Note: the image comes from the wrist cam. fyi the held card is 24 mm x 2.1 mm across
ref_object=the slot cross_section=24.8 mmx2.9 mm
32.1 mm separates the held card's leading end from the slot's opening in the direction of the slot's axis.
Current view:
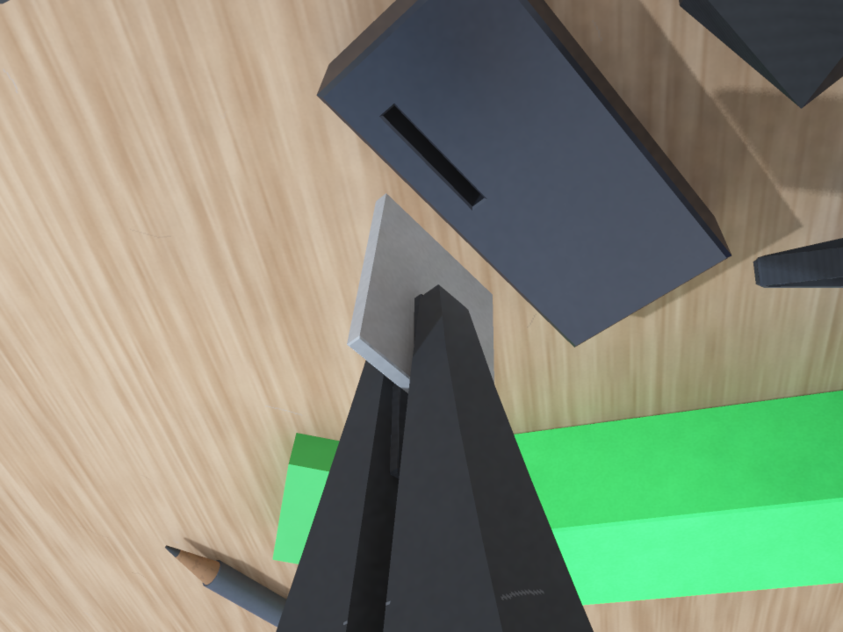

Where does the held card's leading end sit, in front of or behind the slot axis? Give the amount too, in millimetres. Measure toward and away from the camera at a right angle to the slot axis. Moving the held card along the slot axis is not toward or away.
in front, 2 mm

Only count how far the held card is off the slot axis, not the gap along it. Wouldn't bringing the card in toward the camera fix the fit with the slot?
No

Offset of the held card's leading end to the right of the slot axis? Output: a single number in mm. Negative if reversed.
2
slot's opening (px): (435, 159)
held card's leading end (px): (436, 249)
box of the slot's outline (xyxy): [382, 106, 484, 207]
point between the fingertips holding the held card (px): (421, 312)
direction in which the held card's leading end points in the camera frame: [0.06, -0.63, 0.78]
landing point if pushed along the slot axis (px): (444, 150)
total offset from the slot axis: 2 mm
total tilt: 0.0 degrees
